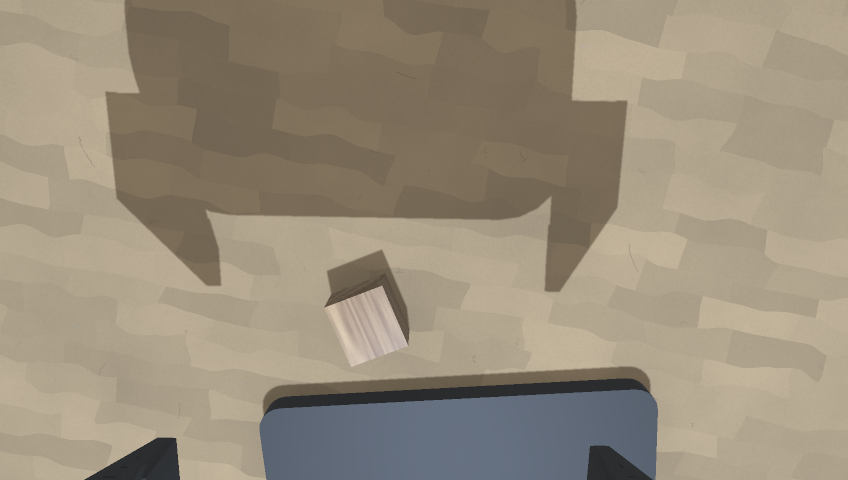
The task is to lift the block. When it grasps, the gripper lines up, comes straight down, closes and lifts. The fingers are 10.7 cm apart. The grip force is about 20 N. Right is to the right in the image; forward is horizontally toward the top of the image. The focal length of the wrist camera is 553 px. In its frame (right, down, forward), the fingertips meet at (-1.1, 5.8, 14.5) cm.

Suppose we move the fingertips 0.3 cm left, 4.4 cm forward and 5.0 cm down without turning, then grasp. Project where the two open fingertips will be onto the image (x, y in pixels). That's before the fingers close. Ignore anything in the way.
(221, 250) and (544, 255)

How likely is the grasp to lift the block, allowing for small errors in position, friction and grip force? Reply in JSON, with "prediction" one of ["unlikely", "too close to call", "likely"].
{"prediction": "unlikely"}
